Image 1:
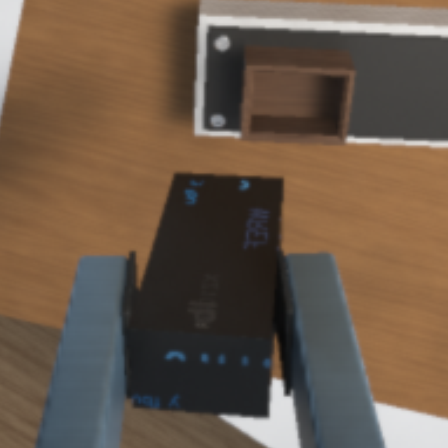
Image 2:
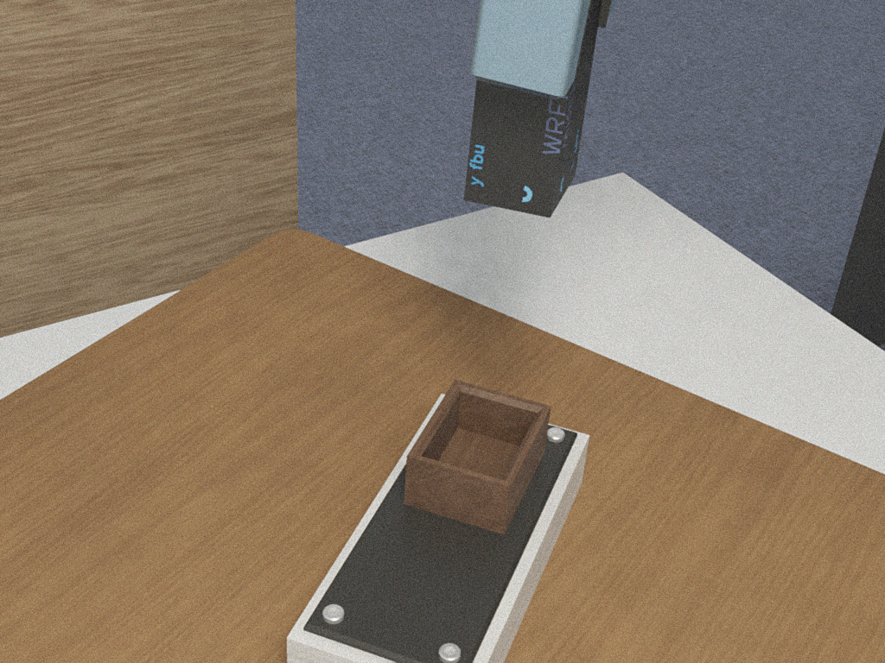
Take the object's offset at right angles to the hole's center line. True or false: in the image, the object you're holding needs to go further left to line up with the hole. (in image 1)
False
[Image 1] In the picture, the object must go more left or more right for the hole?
More right
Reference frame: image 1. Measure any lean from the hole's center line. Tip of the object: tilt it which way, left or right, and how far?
6° to the left
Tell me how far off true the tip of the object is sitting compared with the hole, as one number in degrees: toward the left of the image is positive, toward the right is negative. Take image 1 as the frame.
-6°
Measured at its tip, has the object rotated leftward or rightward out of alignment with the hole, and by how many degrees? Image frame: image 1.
Rightward, 6°
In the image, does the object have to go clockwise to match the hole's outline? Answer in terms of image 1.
Yes.
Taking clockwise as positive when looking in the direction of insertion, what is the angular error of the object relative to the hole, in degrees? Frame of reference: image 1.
-3°
